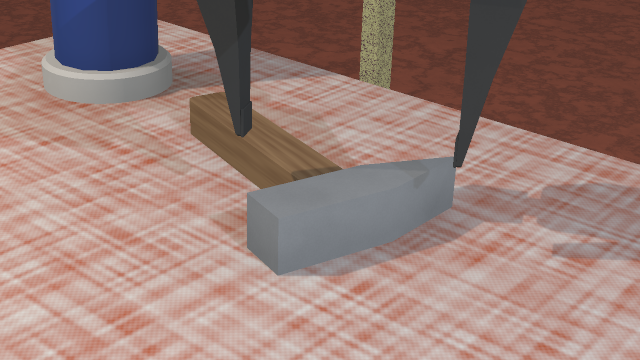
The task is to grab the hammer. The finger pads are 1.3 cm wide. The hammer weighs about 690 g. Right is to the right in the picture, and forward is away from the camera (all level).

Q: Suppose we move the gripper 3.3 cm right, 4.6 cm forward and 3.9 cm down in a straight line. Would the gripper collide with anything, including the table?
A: Yes.
